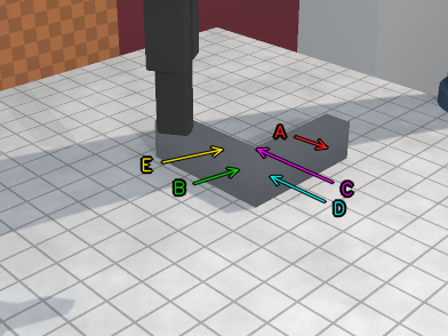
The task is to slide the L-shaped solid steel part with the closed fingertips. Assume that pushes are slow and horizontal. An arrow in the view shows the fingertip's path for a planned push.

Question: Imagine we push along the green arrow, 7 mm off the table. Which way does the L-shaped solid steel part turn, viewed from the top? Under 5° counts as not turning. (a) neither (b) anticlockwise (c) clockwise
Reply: a
